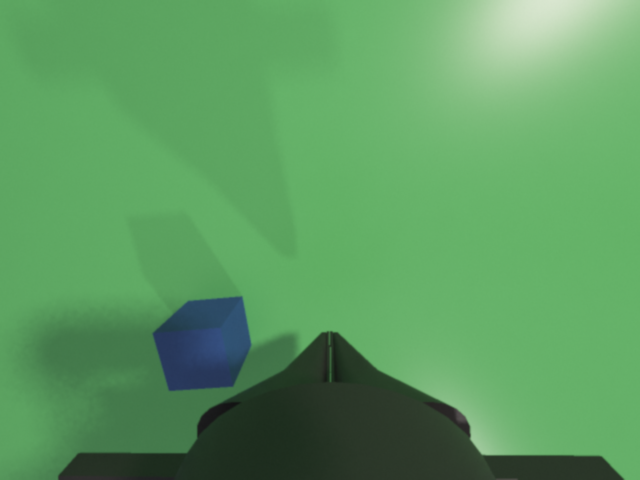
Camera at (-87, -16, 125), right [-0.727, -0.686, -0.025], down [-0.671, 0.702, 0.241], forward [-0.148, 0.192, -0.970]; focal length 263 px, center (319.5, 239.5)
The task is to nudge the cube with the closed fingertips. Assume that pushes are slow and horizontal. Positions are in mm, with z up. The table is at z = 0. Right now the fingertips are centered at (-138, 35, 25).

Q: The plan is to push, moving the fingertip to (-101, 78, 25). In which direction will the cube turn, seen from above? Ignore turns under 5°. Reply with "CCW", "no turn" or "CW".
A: no turn

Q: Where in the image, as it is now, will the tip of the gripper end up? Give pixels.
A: (204, 353)

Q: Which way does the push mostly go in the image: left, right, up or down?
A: left
